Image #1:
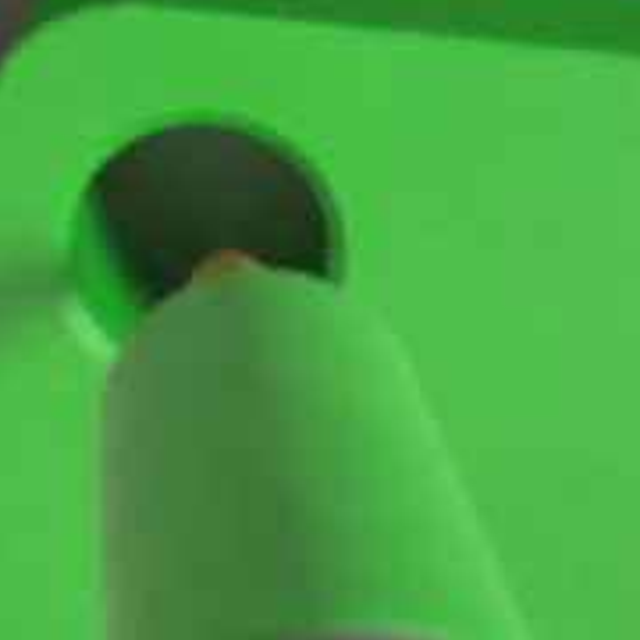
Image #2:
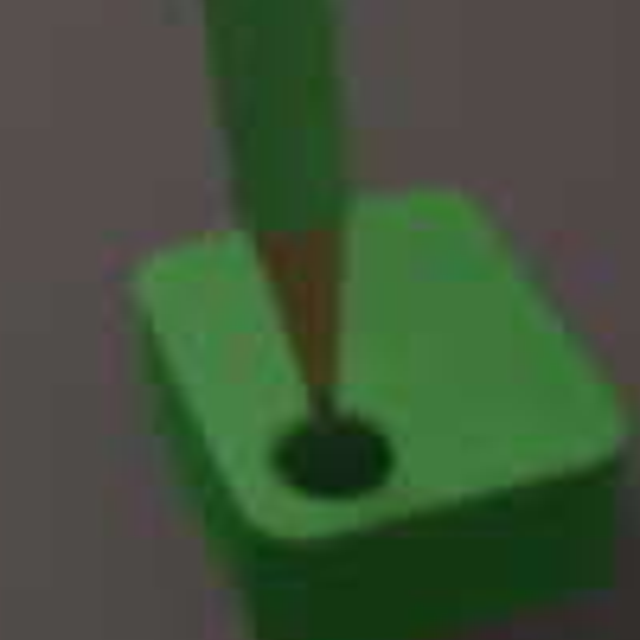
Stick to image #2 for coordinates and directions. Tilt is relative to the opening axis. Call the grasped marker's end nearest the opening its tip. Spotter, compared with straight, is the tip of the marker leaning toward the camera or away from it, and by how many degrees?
Toward the camera, 3.8°
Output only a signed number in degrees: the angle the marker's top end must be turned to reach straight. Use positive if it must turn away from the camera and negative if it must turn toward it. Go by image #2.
-3.8
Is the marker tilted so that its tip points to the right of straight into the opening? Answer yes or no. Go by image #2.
yes
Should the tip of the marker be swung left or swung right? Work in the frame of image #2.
It should be swung left.
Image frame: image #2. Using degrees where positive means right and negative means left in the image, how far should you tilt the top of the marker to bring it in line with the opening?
4.7°
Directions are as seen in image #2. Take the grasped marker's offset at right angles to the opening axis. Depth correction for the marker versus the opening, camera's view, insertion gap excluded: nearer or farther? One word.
nearer
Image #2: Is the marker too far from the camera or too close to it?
Too far from the camera, by 1.4 mm.
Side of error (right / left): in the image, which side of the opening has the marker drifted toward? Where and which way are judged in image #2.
Left
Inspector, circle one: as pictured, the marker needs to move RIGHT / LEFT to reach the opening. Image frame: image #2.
Right
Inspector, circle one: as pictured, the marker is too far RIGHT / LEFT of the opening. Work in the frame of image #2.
Left
